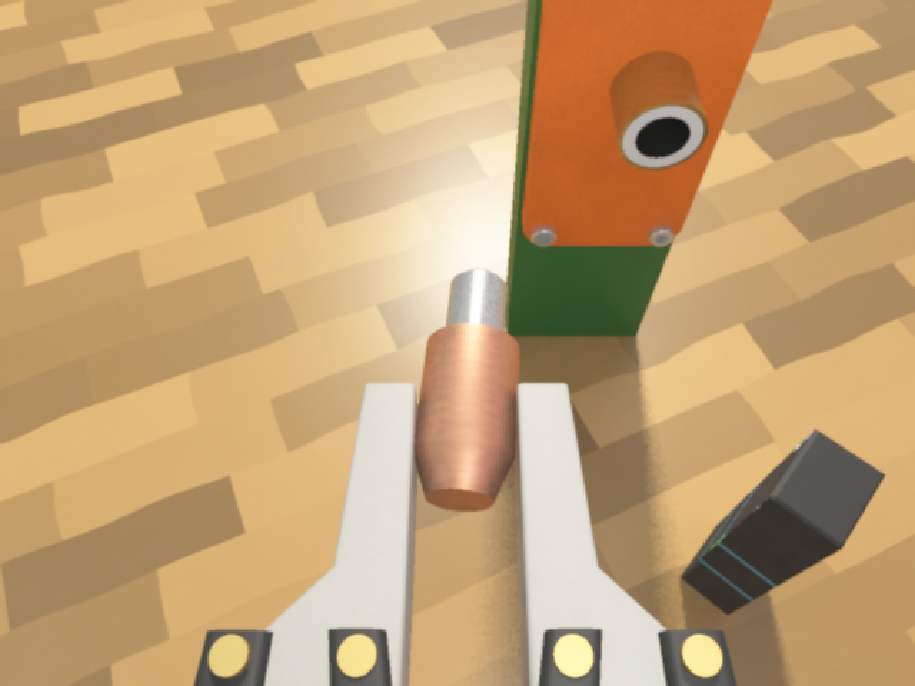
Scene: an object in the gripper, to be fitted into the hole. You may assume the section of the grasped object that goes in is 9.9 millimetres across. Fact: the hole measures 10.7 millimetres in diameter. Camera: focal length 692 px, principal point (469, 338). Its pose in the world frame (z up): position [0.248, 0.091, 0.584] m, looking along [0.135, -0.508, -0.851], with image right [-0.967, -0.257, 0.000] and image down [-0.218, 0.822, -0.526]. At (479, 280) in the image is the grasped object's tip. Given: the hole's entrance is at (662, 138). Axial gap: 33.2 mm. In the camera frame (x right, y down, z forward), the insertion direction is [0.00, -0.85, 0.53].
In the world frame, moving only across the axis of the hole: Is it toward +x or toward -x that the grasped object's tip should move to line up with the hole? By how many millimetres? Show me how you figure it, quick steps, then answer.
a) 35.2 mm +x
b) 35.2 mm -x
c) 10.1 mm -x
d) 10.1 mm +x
Move to the right ≈ 35.9 mm, along [-0.95, -0.25, 0.20]
Move further from the camera ≈ 5.4 mm, along [-0.20, -0.05, -0.98]
x: 35.9 × -0.95 + 5.4 × -0.2 = -35.2 mm
Final answer: b

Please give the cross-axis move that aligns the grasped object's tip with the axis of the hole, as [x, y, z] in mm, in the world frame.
[-35.0, -9.3, 2.0]

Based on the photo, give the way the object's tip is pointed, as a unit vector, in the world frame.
[0.18, -0.98, 0.00]

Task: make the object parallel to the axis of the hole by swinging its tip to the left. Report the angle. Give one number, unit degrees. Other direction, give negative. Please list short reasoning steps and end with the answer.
Tip at (479, 280)
30 mm back along its center line: (464, 439)
If it were straight, that would be at (481, 440)
The difference has a component of 15.3 px to the left
At about 6.51 px/mm, that's 15.3 / 6.51 = 2.4 mm
Its back end leans asin(2.4 / 30) = 5° that way, so its tip points to the right
Final answer: 5

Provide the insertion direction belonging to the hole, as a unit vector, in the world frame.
[0.26, -0.97, 0.00]

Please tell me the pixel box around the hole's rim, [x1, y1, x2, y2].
[635, 116, 690, 158]

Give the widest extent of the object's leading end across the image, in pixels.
40 px

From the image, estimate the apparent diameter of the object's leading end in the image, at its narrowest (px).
24 px

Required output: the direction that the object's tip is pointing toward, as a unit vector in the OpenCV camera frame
[0.08, -0.85, 0.53]

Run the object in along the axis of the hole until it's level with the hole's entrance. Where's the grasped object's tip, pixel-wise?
(478, 145)

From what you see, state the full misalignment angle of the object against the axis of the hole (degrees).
5°
